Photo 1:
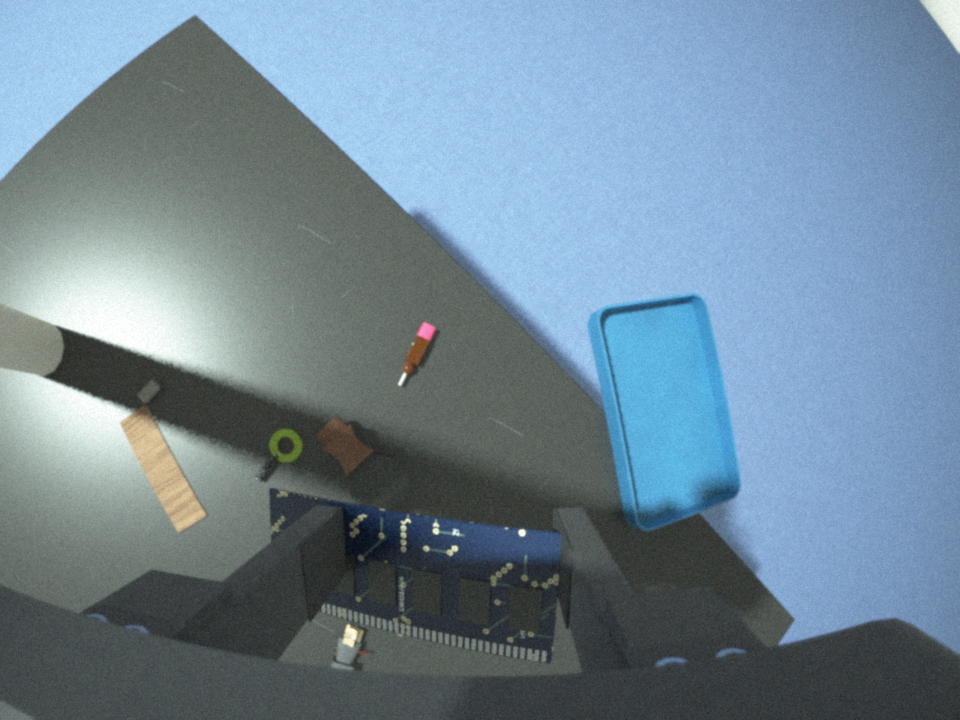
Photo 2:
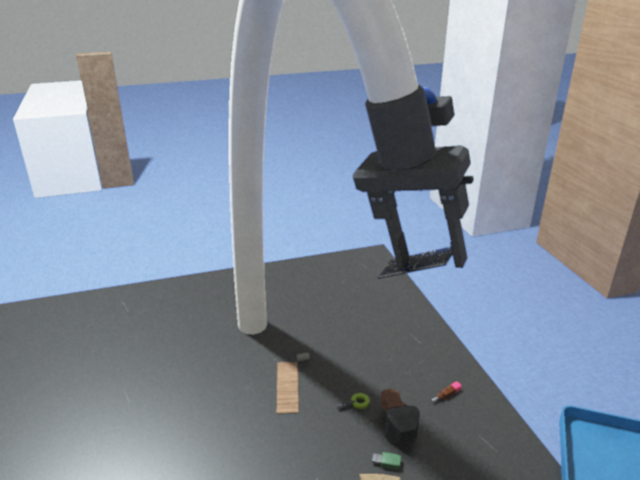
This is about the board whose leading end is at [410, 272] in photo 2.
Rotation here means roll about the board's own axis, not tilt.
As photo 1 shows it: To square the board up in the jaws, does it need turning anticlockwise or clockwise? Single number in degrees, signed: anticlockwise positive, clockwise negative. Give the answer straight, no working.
17
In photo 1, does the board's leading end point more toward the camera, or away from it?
Away
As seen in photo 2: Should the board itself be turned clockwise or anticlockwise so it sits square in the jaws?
Clockwise
